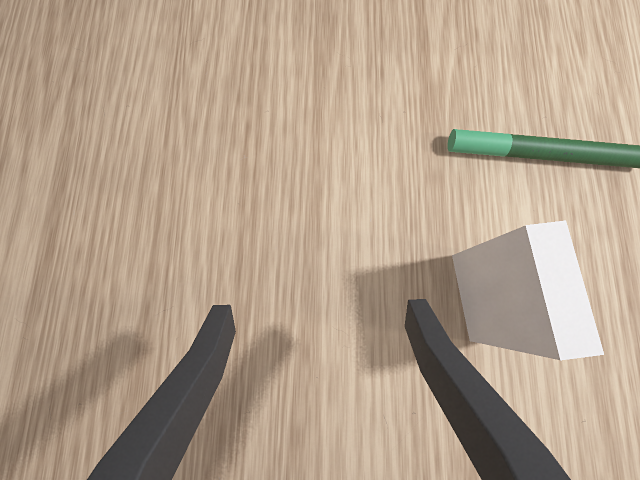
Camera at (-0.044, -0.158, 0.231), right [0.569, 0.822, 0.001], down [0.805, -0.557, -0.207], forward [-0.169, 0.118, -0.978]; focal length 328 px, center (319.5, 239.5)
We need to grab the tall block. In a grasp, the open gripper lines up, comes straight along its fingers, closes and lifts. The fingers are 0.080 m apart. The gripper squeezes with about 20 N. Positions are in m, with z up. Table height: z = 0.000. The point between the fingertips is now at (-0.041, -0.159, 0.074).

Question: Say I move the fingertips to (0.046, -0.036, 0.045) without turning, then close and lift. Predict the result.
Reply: A finger hits the tall block on the way in.

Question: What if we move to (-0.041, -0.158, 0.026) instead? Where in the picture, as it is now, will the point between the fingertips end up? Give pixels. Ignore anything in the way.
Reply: (321, 313)

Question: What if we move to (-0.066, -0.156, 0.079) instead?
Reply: (295, 267)

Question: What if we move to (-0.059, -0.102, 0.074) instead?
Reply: (395, 218)

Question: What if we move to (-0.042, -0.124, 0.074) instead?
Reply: (379, 272)
